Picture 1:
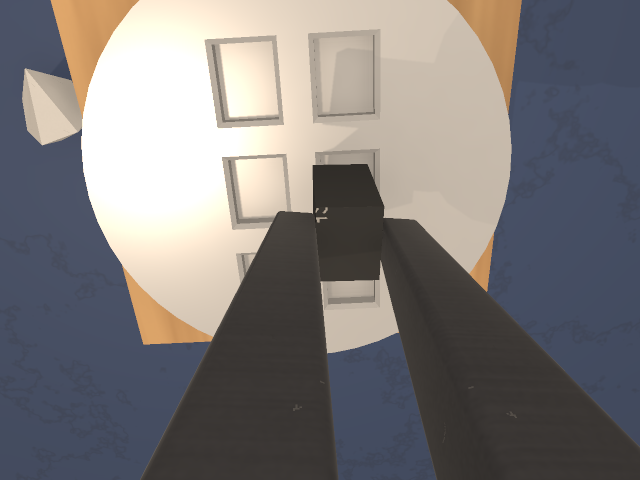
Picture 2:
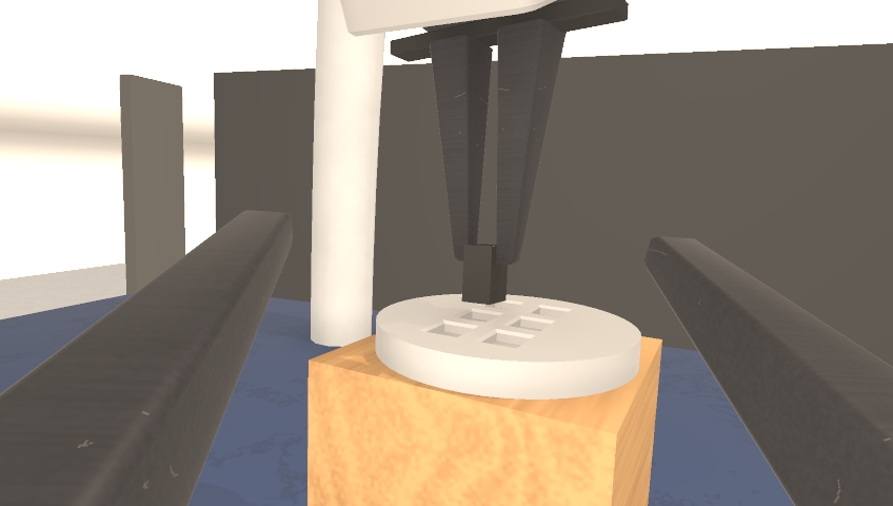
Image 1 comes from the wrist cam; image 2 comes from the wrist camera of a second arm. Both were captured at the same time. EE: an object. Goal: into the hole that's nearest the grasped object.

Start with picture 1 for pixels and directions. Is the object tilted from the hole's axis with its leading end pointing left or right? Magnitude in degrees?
left, 1°

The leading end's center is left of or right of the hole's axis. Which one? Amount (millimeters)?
left, 2.3 mm

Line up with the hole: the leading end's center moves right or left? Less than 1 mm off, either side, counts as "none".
right

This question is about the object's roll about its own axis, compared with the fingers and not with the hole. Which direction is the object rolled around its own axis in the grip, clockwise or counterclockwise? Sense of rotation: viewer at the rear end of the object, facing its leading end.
counterclockwise

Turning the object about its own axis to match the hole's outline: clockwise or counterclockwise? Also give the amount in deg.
counterclockwise, 3°

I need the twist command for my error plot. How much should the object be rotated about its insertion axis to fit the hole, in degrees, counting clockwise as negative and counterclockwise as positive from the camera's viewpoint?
3°

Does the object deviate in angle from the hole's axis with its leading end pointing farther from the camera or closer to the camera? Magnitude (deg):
closer, 4°

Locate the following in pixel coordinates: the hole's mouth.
(348, 188)

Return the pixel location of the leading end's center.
(339, 196)

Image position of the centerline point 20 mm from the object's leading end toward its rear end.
(348, 241)

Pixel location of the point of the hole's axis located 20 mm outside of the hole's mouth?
(355, 222)

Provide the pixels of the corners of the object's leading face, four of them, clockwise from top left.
(312, 164), (367, 163), (364, 226), (313, 227)

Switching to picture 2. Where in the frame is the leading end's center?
(484, 301)

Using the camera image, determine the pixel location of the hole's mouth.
(478, 314)

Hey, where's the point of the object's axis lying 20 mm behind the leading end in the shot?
(486, 248)

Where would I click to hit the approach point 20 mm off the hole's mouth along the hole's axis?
(480, 263)

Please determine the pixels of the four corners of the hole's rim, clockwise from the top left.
(455, 316), (472, 308), (500, 313), (484, 321)

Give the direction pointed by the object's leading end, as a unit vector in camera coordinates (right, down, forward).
[-0.04, 1.00, 0.05]

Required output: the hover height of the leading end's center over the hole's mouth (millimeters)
5.7 mm

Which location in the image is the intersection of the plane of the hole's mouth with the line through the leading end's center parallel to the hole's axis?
(483, 315)

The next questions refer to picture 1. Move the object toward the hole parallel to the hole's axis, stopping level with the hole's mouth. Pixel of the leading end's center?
(338, 188)
